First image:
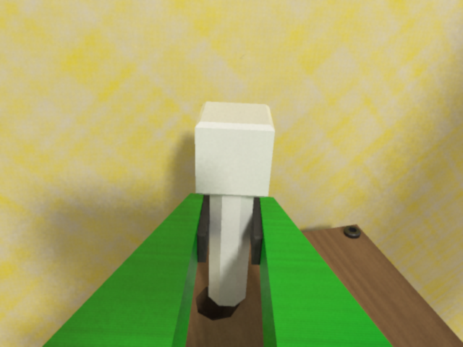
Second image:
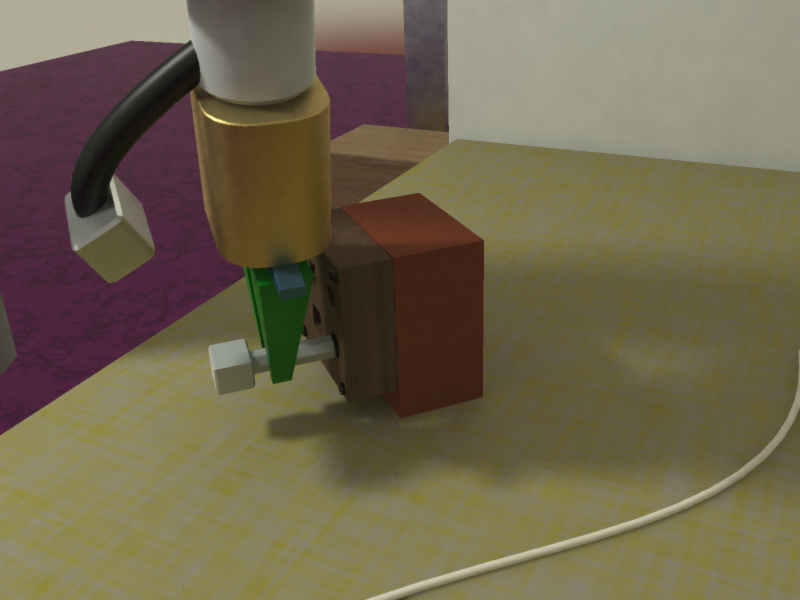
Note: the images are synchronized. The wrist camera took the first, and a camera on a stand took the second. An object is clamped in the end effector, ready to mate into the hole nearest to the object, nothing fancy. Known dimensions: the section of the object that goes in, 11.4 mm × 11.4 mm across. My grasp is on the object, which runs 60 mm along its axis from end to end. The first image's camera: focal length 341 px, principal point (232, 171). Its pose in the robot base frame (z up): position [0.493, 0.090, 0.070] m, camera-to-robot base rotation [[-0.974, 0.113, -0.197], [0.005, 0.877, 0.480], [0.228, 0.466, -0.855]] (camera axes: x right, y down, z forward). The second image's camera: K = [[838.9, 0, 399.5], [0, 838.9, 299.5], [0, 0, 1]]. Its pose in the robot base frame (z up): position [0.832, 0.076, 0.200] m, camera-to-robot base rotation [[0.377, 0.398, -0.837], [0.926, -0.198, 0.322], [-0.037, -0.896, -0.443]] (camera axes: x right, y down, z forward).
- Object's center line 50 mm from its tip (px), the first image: (233, 149)
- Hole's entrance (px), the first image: (217, 301)
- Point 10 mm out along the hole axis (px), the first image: (216, 278)
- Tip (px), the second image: (332, 346)

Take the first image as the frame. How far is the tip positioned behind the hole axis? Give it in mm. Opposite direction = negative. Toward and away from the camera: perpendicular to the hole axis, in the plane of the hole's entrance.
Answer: +3

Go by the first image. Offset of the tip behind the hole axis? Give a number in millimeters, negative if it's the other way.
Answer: +3
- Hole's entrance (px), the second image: (335, 345)
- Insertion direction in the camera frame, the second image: [0.93, -0.20, 0.32]
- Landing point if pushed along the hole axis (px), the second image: (333, 346)
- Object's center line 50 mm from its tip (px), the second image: (232, 366)

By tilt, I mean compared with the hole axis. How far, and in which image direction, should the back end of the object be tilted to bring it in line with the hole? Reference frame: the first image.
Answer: 3° to the left

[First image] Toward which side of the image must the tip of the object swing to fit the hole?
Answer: Right
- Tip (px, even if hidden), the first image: (227, 292)
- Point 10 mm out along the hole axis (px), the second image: (315, 349)
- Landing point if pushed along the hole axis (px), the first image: (227, 293)
